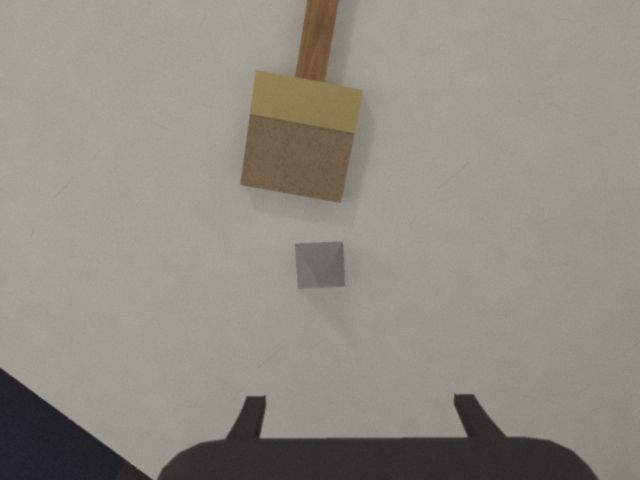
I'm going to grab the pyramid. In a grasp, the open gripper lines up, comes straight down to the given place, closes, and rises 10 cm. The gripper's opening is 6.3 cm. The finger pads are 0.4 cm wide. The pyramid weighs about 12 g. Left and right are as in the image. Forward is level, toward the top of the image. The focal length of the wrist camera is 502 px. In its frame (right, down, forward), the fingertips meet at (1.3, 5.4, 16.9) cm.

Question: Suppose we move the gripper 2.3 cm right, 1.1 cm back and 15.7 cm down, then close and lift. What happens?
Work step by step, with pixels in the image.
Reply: Open fingertips: (330, 276) and (428, 275)
Their height above the table: 2.4 cm
Way in: a finger hits the pyramid at (321, 284).
Answer: A finger hits the pyramid on the way in.

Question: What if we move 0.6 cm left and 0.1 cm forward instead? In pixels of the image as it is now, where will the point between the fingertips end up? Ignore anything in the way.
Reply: (340, 397)

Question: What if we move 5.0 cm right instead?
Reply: (508, 400)
